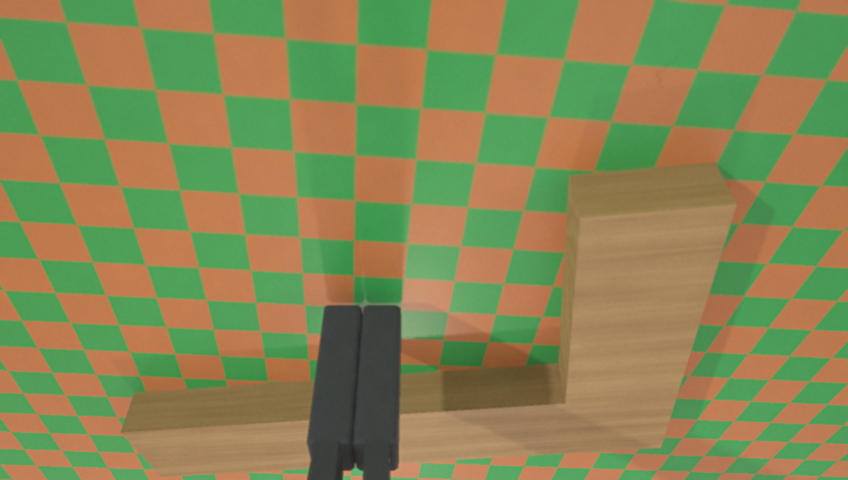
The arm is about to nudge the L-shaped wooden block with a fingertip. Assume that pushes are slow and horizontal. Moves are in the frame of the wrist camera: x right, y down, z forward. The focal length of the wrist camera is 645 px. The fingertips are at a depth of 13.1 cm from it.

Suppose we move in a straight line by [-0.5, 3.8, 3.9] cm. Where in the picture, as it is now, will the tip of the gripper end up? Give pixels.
[357, 448]

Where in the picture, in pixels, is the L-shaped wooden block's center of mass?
[458, 388]

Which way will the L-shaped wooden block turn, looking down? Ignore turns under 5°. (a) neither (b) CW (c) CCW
c

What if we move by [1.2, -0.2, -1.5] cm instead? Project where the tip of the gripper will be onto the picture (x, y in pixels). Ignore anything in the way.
[425, 317]

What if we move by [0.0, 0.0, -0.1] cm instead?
[363, 321]

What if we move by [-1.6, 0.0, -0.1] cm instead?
[285, 321]

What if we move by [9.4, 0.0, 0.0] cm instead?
[826, 321]

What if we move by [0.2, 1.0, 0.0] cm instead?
[375, 371]
